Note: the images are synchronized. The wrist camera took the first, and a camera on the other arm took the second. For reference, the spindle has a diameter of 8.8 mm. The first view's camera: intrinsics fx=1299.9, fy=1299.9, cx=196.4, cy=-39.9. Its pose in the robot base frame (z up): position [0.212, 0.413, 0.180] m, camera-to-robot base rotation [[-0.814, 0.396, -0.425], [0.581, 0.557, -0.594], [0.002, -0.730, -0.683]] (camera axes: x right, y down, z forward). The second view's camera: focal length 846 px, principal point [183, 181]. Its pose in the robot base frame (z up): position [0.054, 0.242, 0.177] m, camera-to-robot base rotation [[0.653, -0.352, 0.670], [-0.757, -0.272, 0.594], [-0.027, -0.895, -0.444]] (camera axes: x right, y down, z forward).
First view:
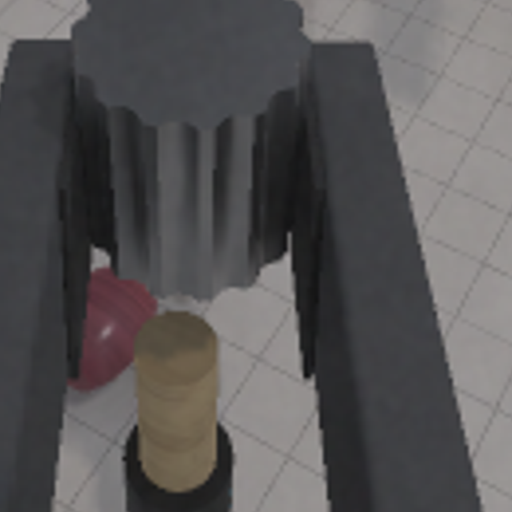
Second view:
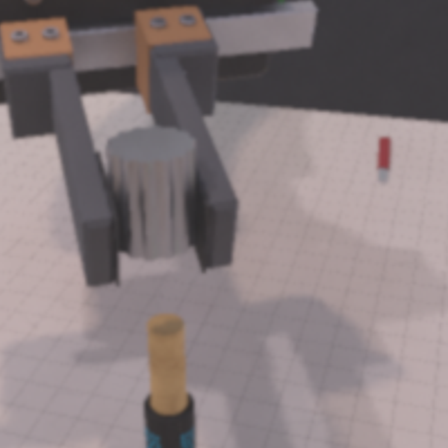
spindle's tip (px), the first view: [176, 347]
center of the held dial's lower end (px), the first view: [191, 211]
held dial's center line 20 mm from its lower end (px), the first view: [190, 62]
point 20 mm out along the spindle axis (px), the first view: [174, 234]
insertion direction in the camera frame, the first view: [0.00, 0.73, 0.68]
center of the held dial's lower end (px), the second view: [154, 238]
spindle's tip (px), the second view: [165, 324]
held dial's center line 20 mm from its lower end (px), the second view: [151, 156]
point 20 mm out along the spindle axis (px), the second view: [162, 251]
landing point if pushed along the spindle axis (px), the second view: [159, 325]
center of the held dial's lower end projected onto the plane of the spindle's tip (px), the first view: [191, 347]
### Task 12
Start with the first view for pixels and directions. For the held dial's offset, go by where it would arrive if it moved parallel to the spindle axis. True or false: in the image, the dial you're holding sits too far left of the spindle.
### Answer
False
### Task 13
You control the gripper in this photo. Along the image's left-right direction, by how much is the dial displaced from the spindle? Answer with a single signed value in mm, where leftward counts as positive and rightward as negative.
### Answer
-1.6 mm
